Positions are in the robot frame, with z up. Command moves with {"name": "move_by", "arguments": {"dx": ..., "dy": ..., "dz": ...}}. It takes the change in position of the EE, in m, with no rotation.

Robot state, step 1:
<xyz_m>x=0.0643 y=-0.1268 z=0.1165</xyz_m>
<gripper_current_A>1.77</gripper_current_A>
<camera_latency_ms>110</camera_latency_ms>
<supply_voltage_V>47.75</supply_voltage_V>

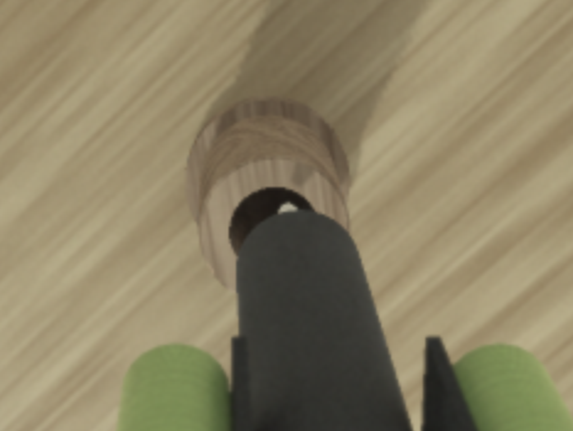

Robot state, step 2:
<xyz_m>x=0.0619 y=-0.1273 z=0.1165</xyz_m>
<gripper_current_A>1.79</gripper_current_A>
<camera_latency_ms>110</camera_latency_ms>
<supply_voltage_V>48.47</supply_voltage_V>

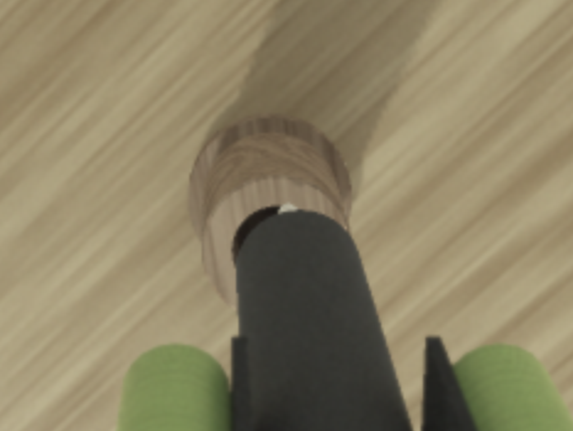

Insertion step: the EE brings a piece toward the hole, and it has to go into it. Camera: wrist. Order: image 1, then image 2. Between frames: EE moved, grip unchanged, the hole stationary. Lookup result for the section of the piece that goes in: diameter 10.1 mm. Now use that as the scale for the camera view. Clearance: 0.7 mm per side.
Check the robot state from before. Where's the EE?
x=0.0619 y=-0.1273 z=0.1165
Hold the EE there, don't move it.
{"name": "move_by", "arguments": {"dx": 0.0000, "dy": 0.0000, "dz": 0.0000}}
